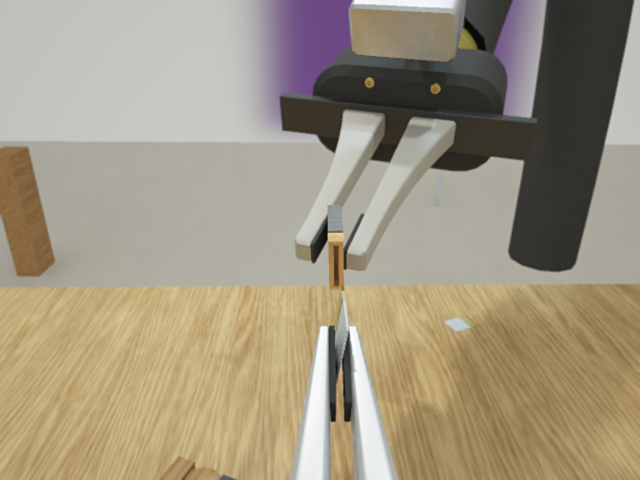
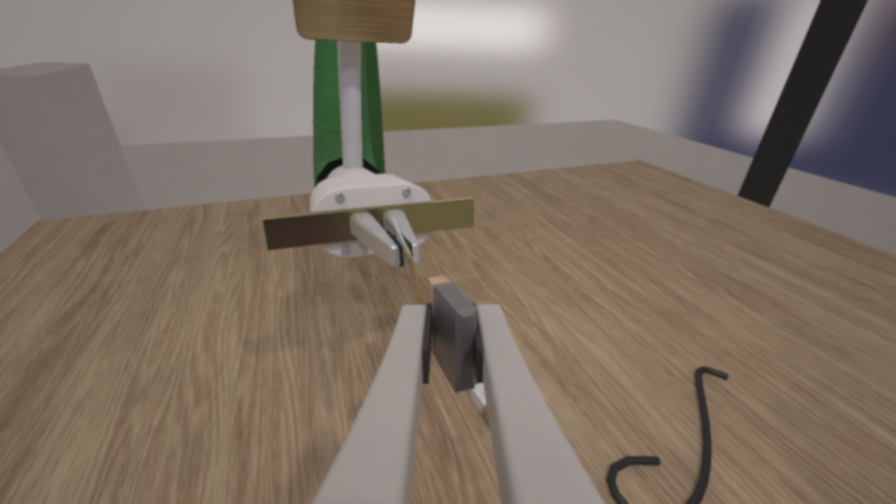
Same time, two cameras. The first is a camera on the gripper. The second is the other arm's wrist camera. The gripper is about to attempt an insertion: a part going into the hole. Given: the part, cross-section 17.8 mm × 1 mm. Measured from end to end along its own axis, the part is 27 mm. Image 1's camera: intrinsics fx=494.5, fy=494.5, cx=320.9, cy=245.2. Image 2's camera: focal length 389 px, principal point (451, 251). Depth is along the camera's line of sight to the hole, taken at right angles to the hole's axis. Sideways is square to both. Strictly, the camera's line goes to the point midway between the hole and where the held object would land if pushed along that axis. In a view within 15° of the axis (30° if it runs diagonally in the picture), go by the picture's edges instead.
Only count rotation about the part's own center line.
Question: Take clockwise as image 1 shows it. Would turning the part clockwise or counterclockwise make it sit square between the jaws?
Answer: Counterclockwise
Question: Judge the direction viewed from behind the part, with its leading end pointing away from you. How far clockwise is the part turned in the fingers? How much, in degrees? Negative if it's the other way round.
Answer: 10
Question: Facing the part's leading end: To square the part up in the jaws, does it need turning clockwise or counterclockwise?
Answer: Clockwise
